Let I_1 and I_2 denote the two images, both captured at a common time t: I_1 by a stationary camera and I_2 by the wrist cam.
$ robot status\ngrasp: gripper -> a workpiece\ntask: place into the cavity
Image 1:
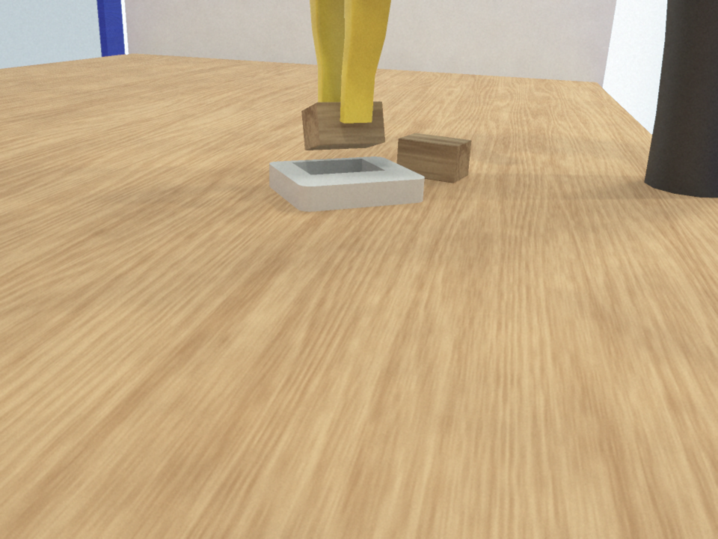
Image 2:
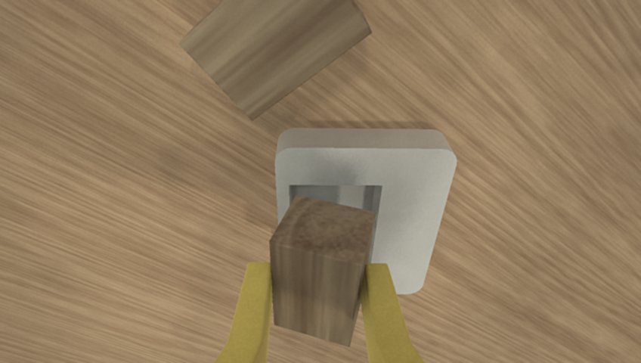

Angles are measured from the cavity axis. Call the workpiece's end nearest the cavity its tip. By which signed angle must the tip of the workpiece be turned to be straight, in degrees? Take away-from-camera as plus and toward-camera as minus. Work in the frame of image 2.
-1.9°
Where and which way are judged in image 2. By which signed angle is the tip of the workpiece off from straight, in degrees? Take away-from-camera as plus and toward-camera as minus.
+1.9°
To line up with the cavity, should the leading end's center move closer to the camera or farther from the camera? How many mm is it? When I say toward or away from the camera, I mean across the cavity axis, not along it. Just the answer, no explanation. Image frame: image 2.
farther, 5 mm
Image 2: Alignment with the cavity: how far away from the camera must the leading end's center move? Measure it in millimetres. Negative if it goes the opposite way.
+5
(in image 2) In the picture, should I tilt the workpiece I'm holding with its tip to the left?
Yes
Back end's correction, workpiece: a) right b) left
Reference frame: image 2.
a
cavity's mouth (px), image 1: (338, 166)
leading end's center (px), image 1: (344, 146)
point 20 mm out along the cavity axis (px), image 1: (338, 136)
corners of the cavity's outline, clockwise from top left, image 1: (291, 162), (362, 158), (385, 170), (311, 174)
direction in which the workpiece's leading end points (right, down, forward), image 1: [0.08, 0.99, 0.08]
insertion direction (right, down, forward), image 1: [-0.04, 0.93, 0.36]
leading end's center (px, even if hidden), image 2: (332, 246)
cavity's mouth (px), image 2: (333, 233)
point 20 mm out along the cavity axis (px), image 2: (335, 268)
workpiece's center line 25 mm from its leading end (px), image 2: (313, 295)
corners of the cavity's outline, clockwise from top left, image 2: (288, 184), (382, 185), (369, 273), (291, 273)
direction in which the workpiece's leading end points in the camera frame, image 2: [0.29, -0.55, 0.78]
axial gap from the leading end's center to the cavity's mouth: 13 mm
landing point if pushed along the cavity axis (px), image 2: (330, 224)
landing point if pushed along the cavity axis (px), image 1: (344, 165)
